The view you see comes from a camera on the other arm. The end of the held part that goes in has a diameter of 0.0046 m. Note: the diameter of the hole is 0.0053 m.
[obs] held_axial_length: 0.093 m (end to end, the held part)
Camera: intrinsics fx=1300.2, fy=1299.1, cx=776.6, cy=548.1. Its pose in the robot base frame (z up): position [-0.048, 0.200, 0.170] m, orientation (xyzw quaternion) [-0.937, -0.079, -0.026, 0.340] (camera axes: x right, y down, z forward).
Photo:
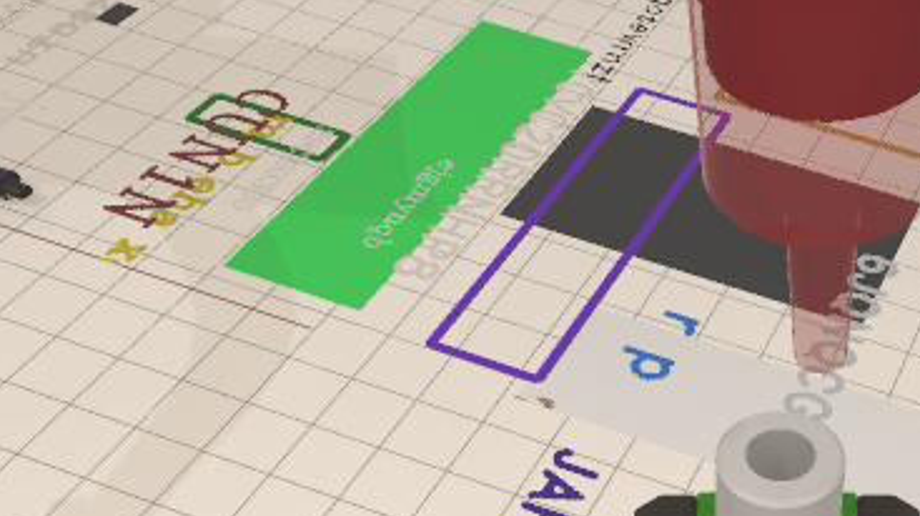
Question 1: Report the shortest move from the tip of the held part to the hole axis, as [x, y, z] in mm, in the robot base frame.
[-2.4, -0.9, -0.2]
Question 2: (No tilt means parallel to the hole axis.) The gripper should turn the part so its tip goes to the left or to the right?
So the tip goes to the left.
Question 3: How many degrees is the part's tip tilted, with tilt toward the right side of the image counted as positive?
2.4°
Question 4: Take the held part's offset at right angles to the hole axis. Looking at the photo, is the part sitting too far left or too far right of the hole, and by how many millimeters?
Too far right, 2.5 mm
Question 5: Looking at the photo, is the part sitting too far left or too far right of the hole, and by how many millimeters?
Too far right, 2.5 mm
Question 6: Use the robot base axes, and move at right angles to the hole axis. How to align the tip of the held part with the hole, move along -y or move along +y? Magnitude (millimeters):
-y, 0.9 mm
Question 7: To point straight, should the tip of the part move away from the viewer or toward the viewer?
toward
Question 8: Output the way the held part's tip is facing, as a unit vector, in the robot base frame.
[0.11, 0.11, -0.99]
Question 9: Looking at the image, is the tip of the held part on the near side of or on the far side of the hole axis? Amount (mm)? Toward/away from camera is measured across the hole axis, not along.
far side, 0.7 mm
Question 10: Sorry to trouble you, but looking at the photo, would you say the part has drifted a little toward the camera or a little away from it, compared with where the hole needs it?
away
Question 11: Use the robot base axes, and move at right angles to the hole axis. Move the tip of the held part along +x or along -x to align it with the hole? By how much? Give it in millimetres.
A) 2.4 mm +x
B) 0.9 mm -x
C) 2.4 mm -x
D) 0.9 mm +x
C
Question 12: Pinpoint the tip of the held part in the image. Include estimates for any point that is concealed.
(820, 353)
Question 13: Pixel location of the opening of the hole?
(780, 454)
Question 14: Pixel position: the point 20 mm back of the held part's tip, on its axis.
(822, 111)
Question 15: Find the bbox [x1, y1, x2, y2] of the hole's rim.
[745, 429, 815, 481]
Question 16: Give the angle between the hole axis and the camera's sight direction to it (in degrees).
42.4°
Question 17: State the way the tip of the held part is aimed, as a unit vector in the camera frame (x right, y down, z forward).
[0.02, 0.56, 0.83]
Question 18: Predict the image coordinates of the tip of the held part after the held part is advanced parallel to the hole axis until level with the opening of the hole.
(814, 449)
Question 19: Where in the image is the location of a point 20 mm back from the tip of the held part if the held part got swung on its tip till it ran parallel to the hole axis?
(837, 96)
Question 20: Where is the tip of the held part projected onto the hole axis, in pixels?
(784, 358)
